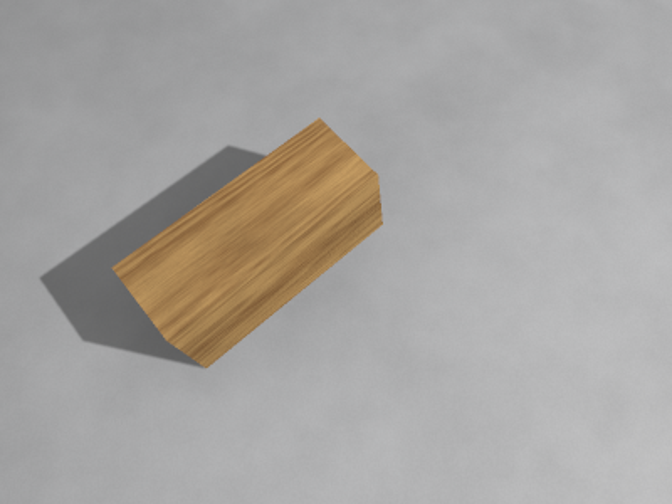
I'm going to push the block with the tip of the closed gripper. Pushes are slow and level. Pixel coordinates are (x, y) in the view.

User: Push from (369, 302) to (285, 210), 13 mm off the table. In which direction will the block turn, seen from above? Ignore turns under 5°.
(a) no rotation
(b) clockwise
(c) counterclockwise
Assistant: c
